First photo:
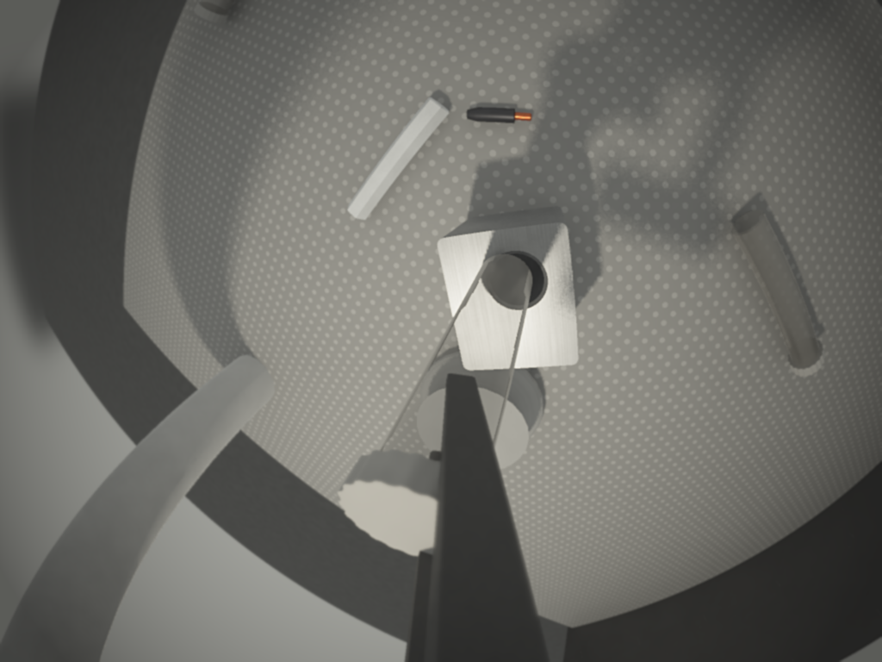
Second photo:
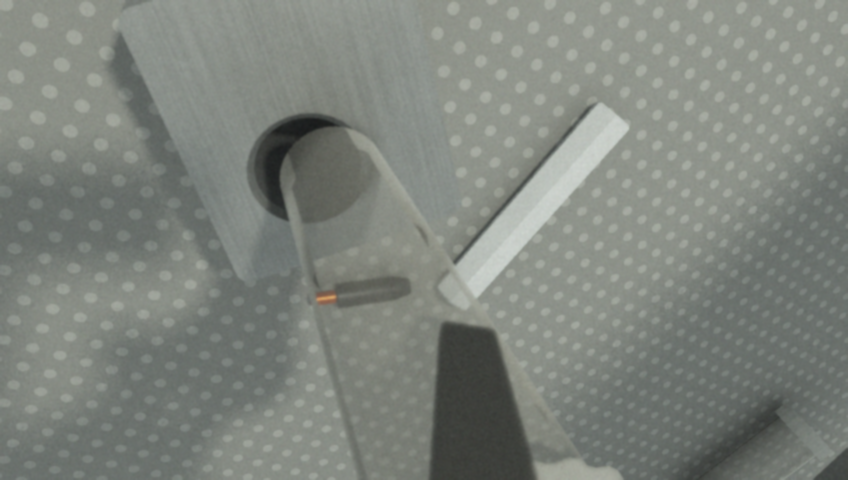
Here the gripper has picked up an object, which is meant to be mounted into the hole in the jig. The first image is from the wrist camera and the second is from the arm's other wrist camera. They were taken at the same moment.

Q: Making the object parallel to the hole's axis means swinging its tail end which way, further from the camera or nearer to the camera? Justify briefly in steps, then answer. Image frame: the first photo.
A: If it were straight, the object would be seen about 19° from end-on
It's seen about 25° from end-on
Its tail end leans 25 - 19 = 6° further from the camera, so its leading end points nearer to the camera
Answer: Nearer

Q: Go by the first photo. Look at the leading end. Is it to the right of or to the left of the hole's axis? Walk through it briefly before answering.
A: Leading end at (505, 279), hole at (516, 281)
Gap along the axis ≈ 2.3 mm
Pushed straight in, it lands at (505, 277)
Its miss has a component of 11.6 px to the left
Scale that way ≈ 1.93 px/mm
Offset = 11.6 / 1.93 = 6.0 mm
Answer: Left
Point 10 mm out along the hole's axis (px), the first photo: (515, 287)
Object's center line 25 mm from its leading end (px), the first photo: (497, 300)
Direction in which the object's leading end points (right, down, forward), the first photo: [0.30, -0.52, 0.80]
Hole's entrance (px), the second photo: (309, 170)
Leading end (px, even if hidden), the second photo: (332, 176)
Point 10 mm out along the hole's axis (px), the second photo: (314, 187)
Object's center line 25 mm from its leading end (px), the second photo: (349, 213)
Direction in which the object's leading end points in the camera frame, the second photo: [-0.27, -0.43, 0.86]
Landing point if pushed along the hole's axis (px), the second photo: (331, 172)
